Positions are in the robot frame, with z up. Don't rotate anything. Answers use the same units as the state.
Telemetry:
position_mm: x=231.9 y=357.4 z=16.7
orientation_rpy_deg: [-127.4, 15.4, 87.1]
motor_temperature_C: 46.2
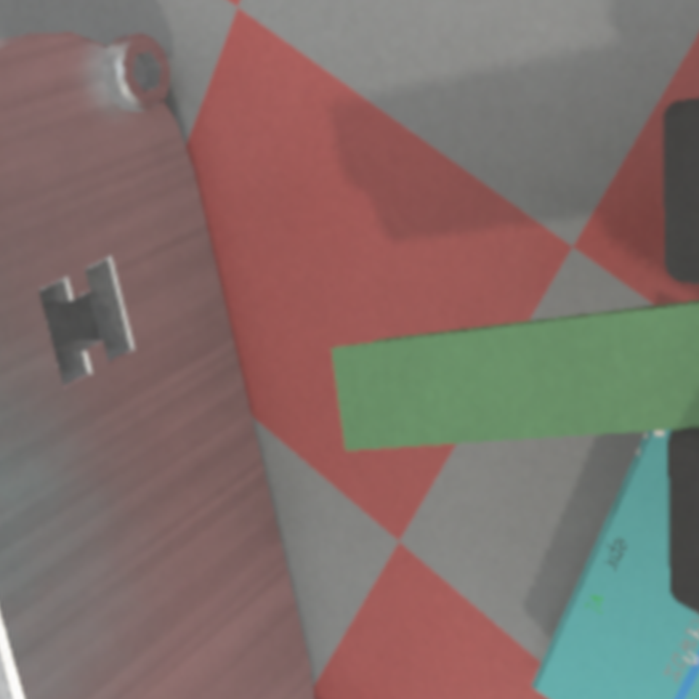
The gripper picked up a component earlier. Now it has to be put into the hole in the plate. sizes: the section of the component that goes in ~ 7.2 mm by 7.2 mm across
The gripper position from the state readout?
x=231.9 y=357.4 z=16.7

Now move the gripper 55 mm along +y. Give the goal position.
x=231.9 y=412.4 z=16.7
